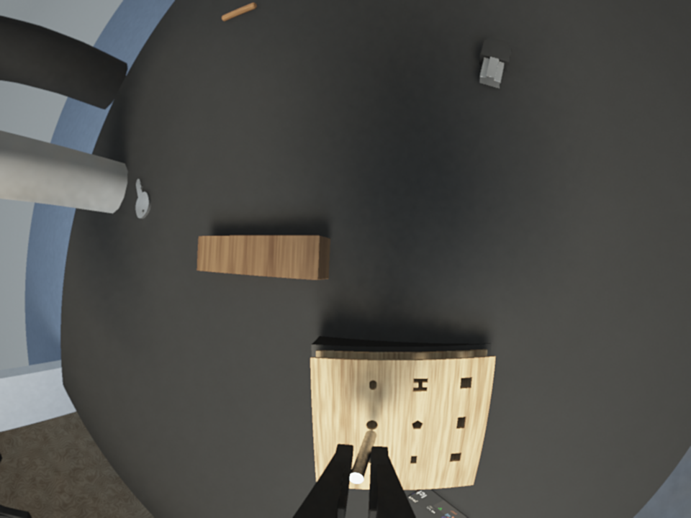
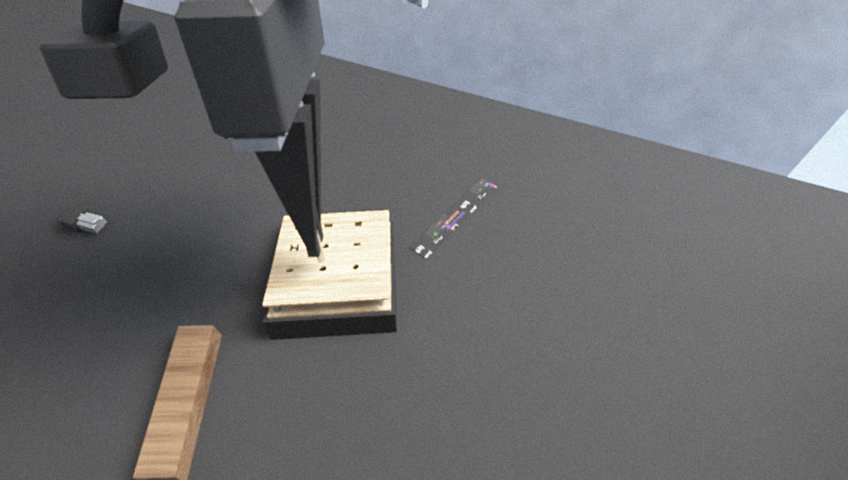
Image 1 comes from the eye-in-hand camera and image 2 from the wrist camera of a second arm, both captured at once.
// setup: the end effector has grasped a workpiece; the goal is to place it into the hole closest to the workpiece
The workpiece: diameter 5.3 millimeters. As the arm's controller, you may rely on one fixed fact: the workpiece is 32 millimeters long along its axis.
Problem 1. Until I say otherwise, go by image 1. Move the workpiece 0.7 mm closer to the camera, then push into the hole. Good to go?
Not yet. Swing the workpiece's rear end 7° right, pivoting on its tip. Then make that move, and push it straight in.
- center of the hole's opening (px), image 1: [371, 425]
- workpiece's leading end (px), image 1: [371, 434]
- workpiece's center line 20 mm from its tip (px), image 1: [362, 459]
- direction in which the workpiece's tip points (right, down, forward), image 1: [0.22, 0.04, 0.97]
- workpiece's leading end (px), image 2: [321, 259]
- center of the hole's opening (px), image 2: [322, 268]
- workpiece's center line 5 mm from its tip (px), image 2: [320, 255]
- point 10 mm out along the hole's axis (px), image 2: [320, 257]
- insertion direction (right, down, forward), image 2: [0.02, 0.73, 0.68]
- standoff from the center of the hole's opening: 7.9 mm
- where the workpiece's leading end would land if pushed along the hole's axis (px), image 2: [323, 268]
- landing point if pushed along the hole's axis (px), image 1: [371, 426]
